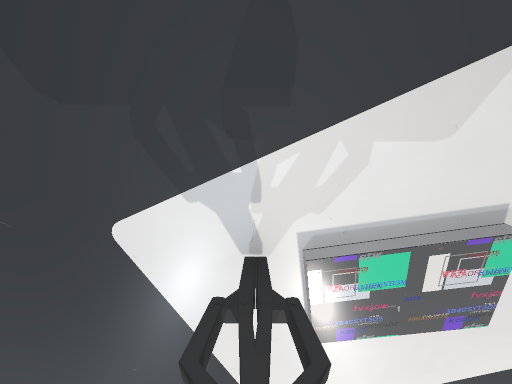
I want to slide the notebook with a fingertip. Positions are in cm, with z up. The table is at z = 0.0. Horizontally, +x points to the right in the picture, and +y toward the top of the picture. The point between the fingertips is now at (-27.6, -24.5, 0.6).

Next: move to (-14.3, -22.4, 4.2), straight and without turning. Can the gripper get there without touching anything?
Yes.

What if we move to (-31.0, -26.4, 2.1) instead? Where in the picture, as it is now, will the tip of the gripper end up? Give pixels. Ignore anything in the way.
(210, 297)
